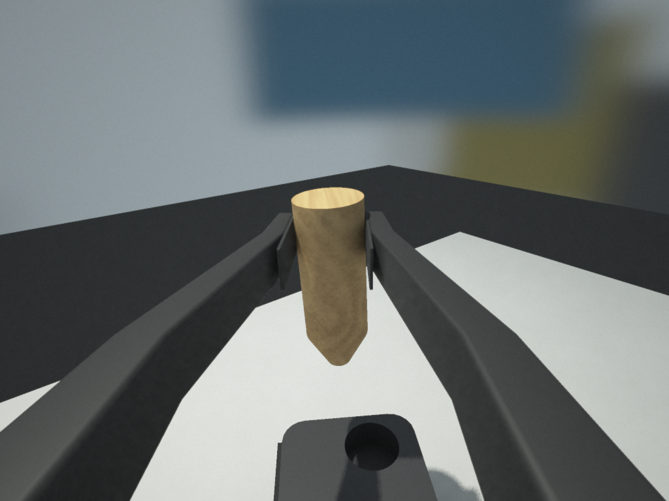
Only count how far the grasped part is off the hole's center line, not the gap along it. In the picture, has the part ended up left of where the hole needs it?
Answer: Yes
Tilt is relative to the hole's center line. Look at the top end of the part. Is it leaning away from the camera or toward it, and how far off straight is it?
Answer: Toward the camera, 2 degrees
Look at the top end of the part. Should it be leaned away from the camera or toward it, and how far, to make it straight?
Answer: Away from the camera, 2 degrees
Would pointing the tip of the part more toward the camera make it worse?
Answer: No
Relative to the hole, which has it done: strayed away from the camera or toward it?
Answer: away
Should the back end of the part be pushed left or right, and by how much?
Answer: Right, 2°
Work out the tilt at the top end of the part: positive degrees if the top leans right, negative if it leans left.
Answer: -2°
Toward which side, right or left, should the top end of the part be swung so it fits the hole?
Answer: right
